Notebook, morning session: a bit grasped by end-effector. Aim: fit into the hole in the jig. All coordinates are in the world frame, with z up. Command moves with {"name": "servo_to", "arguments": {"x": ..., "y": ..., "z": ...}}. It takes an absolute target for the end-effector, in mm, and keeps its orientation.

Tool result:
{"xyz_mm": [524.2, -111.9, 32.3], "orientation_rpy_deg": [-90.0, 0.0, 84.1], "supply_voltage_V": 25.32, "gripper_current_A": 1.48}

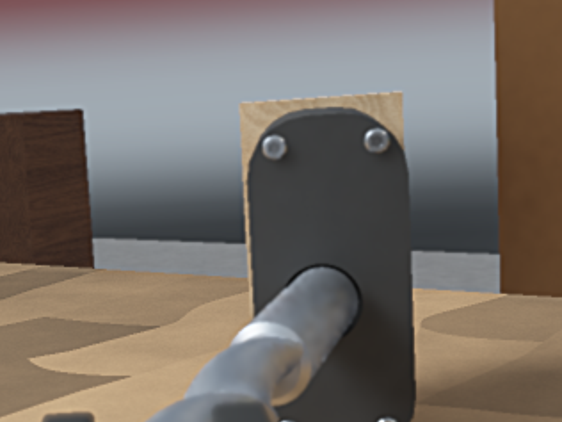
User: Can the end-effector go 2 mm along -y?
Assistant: {"name": "servo_to", "arguments": {"x": 524.2, "y": -113.9, "z": 32.3}}
